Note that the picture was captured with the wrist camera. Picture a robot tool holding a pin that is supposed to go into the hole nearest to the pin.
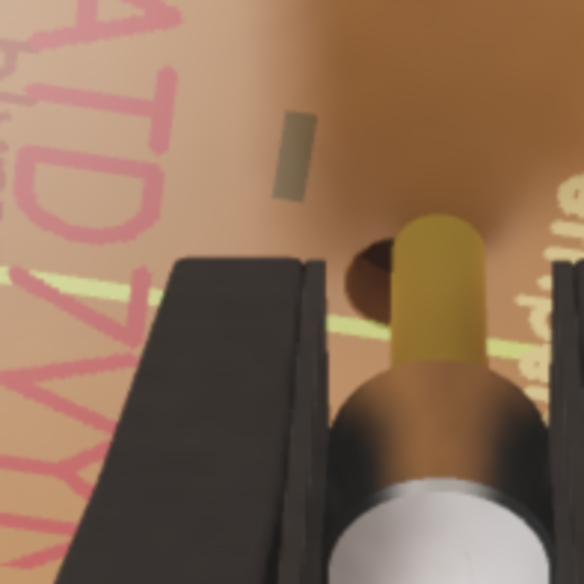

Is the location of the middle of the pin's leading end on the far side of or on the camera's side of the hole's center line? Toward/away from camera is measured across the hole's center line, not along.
camera's side

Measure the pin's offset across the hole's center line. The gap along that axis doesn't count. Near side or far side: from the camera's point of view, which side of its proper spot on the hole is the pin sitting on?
Near side
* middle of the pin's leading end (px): (438, 250)
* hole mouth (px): (401, 284)
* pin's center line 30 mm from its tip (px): (438, 559)
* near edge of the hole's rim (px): (403, 239)
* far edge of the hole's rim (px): (399, 329)
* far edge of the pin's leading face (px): (436, 288)
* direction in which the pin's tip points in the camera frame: [0.00, -0.47, 0.88]
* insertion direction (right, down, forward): [0.02, -0.47, 0.88]

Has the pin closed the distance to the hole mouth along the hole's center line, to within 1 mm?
yes
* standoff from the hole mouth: 0.2 mm
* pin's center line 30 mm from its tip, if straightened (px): (427, 558)
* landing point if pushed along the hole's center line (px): (438, 248)
